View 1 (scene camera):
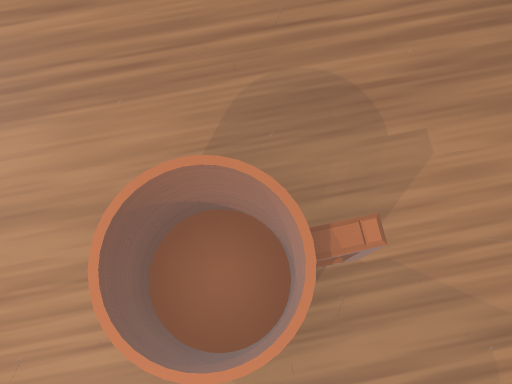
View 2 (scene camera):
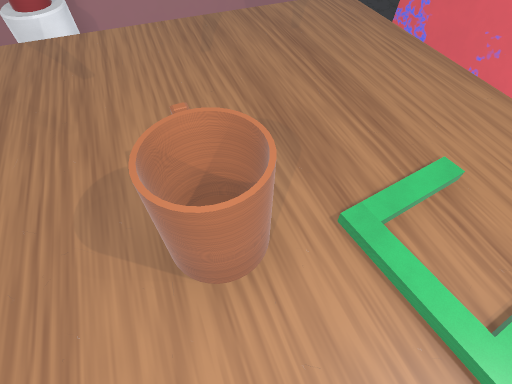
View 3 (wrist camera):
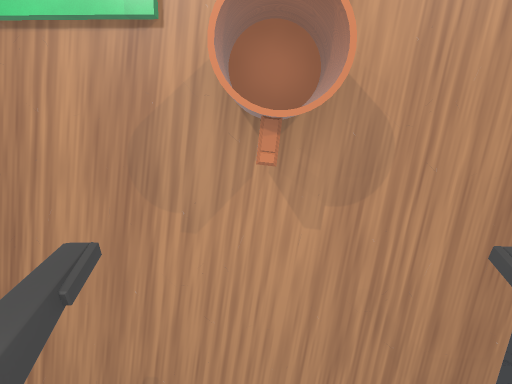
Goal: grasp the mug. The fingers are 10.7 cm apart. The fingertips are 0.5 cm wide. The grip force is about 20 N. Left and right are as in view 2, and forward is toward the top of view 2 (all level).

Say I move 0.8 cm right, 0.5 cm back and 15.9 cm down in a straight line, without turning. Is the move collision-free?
Yes.
